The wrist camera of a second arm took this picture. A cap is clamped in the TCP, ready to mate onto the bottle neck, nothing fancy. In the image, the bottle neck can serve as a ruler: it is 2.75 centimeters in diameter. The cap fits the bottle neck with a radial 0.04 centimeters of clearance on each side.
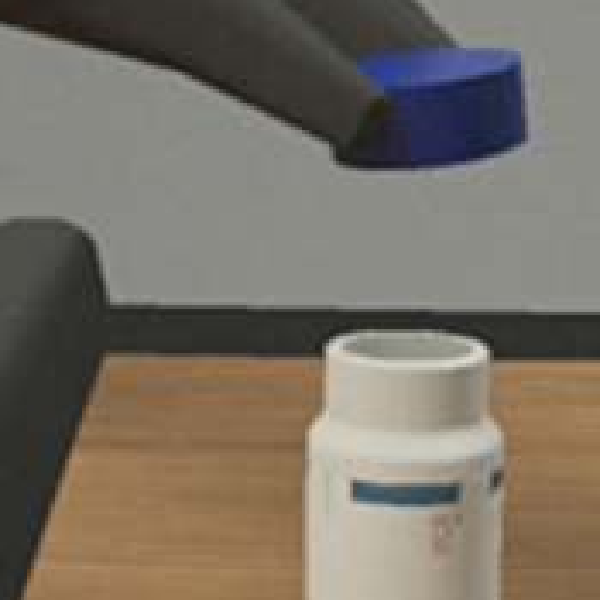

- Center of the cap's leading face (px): [430, 146]
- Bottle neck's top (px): [408, 347]
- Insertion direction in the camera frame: [-0.05, 0.98, 0.17]
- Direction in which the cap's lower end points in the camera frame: [0.08, 0.95, 0.31]
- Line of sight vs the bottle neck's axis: 78°
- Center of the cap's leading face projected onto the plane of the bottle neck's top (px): [422, 351]
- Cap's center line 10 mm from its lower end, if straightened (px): [432, 86]
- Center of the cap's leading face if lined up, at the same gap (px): [415, 145]

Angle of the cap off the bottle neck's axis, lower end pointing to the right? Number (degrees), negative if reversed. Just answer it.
9

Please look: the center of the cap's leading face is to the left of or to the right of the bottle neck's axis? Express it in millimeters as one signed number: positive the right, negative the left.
2.5

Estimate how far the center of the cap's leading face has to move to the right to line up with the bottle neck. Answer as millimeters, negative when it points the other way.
-2.5

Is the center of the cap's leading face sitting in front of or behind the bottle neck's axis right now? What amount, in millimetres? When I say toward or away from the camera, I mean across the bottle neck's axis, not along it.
Hard to tell from this view: probably between 8.0 mm in front and 4.0 mm behind. I'd look again from closer, or from another side.

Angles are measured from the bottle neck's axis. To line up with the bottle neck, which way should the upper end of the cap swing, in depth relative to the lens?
Away from the lens

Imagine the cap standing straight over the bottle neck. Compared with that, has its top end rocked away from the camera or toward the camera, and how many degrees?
Toward the camera, 8 degrees.
